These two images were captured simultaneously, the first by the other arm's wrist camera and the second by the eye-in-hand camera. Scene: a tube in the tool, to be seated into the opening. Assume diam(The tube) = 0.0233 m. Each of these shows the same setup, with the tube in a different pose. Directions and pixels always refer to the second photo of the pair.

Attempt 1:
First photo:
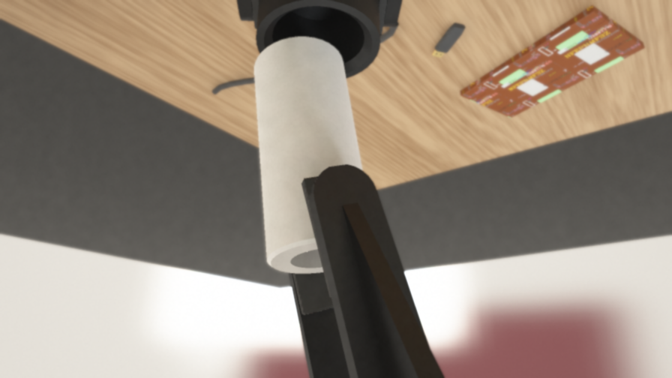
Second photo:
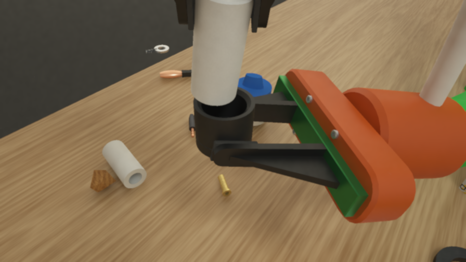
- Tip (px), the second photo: (213, 90)
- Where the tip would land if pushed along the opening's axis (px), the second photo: (213, 96)

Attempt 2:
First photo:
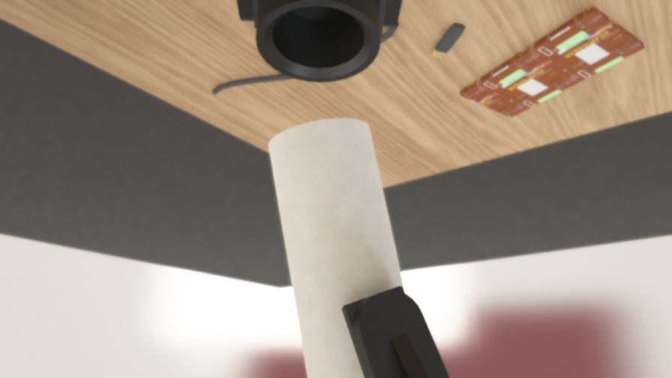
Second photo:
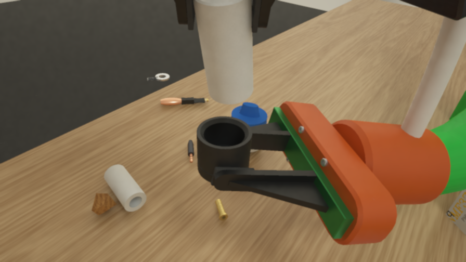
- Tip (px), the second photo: (230, 88)
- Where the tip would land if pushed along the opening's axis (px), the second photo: (228, 131)

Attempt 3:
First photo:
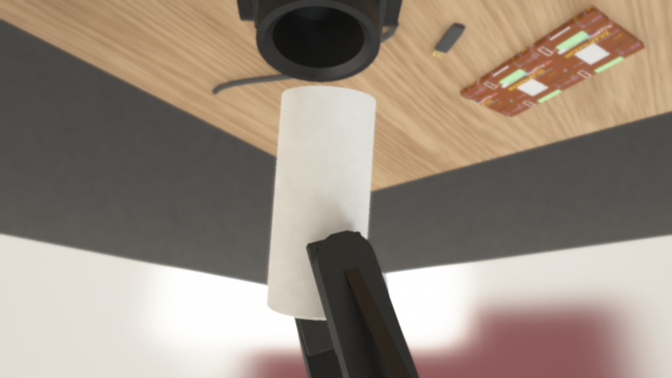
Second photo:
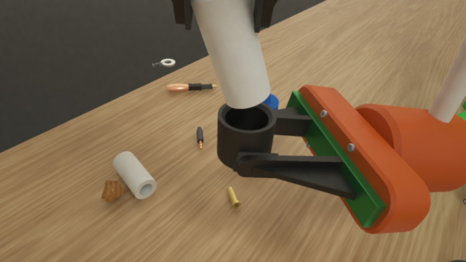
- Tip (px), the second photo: (247, 94)
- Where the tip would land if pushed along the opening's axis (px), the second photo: (245, 118)

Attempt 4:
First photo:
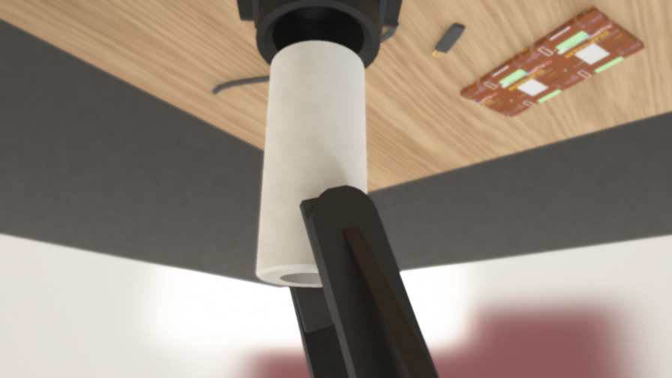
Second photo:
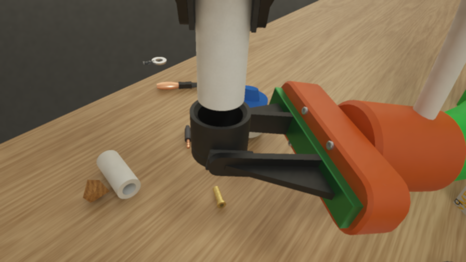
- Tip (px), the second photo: (220, 97)
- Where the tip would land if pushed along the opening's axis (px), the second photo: (220, 110)
